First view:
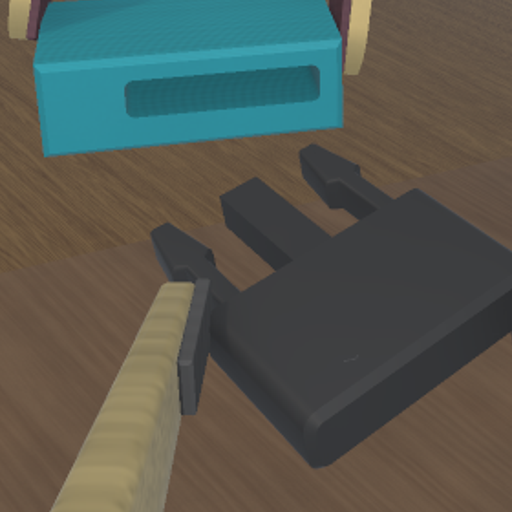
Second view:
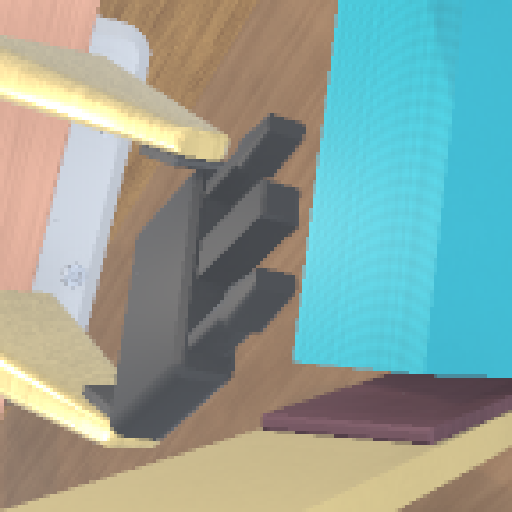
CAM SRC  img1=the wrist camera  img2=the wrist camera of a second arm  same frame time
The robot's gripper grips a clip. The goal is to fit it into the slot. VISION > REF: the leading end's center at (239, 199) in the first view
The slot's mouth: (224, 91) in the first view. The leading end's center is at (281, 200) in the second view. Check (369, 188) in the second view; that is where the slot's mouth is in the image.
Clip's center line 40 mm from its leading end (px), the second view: (158, 324)
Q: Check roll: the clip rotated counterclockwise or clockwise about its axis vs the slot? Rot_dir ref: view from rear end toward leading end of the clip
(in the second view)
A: Counterclockwise
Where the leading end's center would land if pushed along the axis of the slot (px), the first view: (223, 107)
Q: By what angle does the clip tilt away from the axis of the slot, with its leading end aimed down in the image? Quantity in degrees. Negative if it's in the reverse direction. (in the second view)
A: -25
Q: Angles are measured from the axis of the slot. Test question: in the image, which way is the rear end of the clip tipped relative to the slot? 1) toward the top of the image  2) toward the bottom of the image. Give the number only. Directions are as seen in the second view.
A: 2
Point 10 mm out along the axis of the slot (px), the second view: (328, 192)
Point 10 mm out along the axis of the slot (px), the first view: (229, 119)
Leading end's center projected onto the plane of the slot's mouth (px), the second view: (393, 190)
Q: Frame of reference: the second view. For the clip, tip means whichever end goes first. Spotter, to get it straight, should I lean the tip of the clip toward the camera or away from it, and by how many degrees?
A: Toward the camera, 6°
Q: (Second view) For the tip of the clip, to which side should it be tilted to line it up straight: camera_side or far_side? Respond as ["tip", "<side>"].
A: ["tip", "camera_side"]
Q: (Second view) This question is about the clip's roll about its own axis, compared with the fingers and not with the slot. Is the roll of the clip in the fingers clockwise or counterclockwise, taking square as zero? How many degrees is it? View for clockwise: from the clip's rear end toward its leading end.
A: Counterclockwise, 9°
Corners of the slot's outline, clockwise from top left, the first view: (123, 81), (319, 64), (320, 100), (126, 118)
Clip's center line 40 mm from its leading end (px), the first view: (416, 350)
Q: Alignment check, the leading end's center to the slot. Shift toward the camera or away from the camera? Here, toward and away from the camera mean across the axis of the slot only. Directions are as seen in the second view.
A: Toward
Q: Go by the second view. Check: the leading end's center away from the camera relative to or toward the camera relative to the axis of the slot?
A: Away
